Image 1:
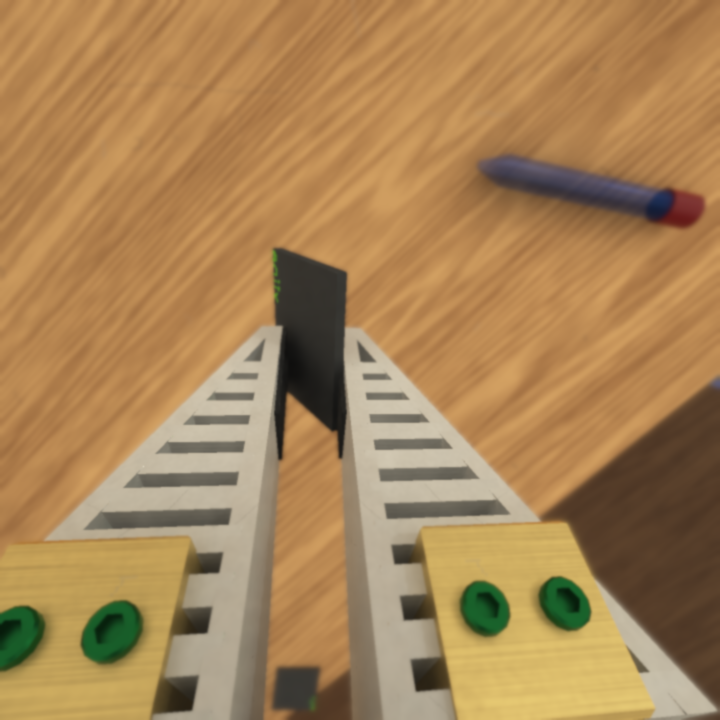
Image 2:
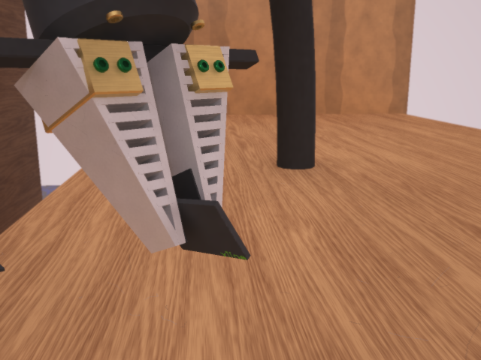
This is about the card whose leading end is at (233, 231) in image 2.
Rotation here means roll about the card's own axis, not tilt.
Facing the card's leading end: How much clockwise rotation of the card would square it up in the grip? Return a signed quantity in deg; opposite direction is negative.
+31
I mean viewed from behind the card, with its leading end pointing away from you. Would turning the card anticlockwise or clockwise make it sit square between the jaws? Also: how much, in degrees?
anticlockwise, 31°
